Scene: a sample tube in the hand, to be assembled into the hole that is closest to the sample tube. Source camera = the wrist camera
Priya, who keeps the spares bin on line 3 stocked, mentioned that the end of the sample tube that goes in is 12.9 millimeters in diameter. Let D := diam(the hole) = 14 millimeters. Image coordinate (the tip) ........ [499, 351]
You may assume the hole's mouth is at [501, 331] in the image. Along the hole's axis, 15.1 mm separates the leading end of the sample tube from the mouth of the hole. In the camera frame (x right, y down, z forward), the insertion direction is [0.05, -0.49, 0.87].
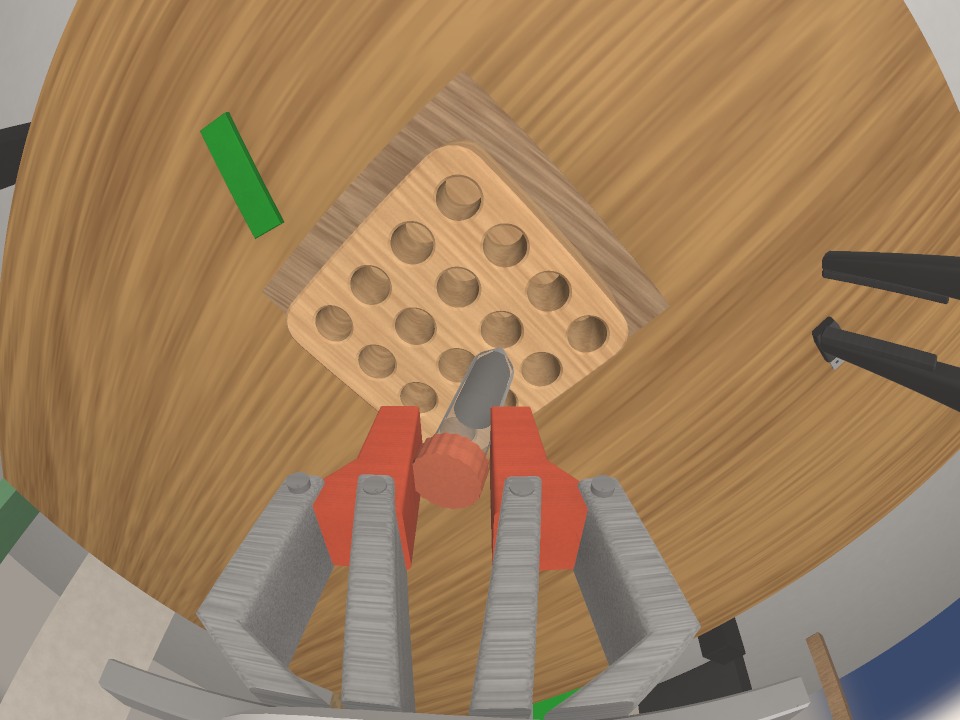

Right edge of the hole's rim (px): [521, 332]
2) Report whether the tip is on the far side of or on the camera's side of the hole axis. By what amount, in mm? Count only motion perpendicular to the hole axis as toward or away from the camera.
0.5 mm to the camera's side
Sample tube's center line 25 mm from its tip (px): [481, 394]
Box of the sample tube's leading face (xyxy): [494, 347, 504, 356]
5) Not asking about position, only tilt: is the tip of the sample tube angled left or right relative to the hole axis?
Right
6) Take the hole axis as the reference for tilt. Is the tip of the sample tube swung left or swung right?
It's swung right.
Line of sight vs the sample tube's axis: 30°
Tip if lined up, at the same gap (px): [500, 353]
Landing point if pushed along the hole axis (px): [500, 330]
